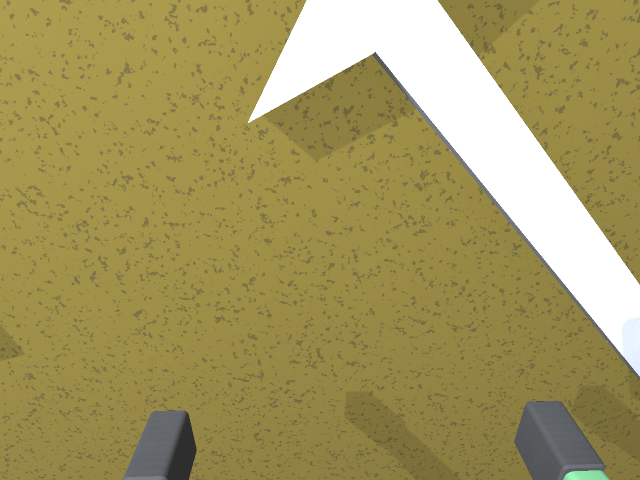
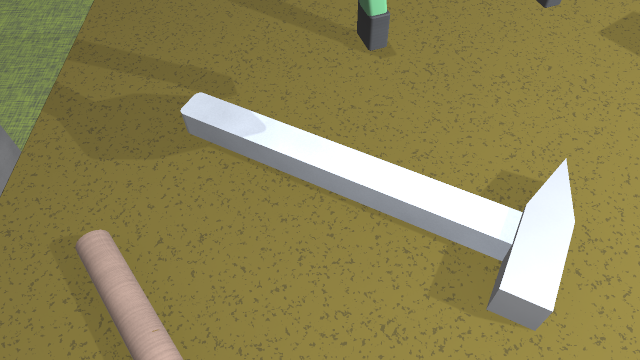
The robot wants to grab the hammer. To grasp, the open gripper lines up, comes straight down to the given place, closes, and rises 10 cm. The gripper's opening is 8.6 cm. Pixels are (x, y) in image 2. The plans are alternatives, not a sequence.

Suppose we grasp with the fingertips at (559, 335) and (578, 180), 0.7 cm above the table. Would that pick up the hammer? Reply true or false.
false

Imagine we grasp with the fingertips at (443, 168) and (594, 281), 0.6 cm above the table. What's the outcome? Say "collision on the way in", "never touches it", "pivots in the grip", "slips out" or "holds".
holds

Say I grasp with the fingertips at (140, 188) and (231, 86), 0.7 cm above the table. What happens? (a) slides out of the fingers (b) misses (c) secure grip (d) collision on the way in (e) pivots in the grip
e
